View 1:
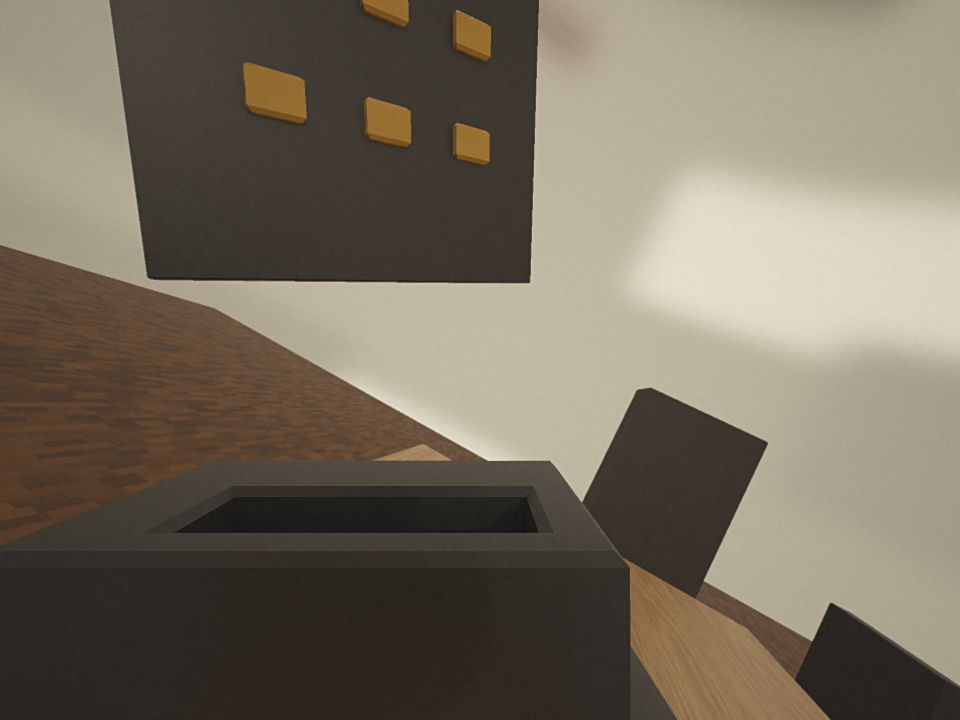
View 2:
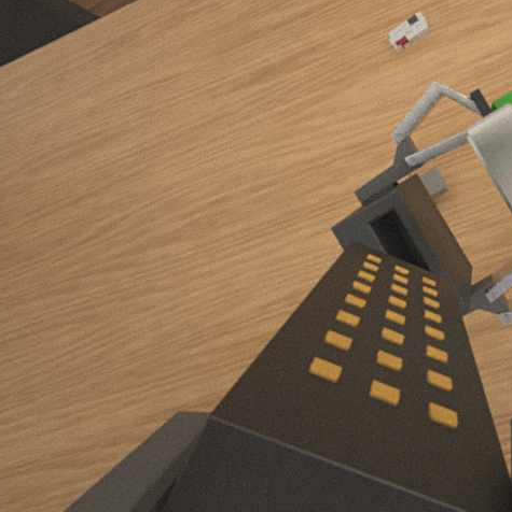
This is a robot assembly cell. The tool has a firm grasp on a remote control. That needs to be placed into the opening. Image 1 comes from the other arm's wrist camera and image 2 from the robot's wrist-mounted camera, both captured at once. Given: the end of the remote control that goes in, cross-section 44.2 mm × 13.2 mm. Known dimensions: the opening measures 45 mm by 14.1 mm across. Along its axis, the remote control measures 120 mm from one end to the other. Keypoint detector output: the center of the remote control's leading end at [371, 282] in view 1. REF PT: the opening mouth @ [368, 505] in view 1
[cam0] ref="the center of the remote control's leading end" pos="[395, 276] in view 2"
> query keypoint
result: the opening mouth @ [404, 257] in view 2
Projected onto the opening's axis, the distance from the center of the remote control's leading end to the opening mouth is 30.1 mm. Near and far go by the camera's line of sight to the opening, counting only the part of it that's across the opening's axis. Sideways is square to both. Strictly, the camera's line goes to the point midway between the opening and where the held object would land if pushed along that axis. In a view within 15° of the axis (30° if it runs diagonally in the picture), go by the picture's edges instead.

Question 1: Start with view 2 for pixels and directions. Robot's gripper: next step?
Swing the remote control's back end 4.9° to the left and 9.3° further from the camera, pivoting on its tip. Twist it 35.4° clockwise, as seen from its back end. Move the remote control 2.9 mm further from the camera. Then push it straight in.
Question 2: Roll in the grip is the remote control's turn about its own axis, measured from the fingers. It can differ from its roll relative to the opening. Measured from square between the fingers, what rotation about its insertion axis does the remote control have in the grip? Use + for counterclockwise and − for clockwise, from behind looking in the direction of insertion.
-23.8°
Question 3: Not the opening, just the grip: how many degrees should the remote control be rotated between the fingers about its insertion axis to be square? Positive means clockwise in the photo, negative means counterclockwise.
-23.8°
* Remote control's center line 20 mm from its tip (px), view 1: [364, 115]
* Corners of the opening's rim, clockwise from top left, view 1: [162, 528], [235, 488], [525, 488], [541, 528]
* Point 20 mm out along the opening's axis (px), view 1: [368, 359]
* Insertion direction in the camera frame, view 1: [0.00, 1.00, -0.01]
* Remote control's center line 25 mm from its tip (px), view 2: [392, 295]
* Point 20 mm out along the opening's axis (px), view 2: [396, 272]
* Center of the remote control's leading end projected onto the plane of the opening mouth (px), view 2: [408, 252]
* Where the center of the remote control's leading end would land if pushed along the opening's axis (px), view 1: [370, 513]
